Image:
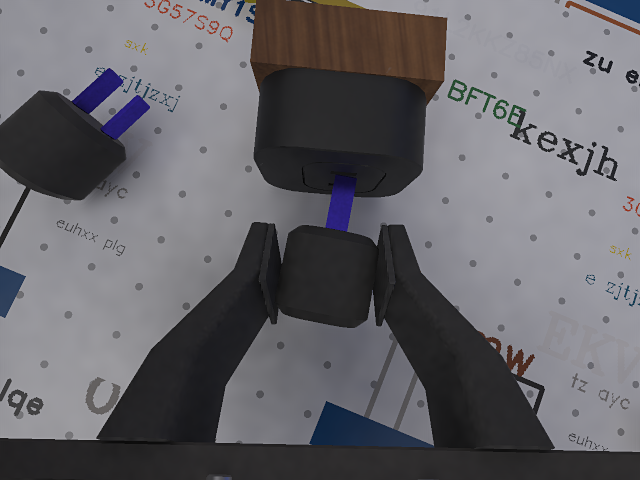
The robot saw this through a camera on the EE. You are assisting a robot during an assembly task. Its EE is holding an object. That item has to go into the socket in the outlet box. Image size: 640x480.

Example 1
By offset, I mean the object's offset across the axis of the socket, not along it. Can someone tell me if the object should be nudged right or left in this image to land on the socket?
It should be nudged left.
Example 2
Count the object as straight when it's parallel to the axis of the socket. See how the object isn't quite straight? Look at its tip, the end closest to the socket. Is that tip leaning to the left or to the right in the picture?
Right
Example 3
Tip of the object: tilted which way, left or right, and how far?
6° to the right
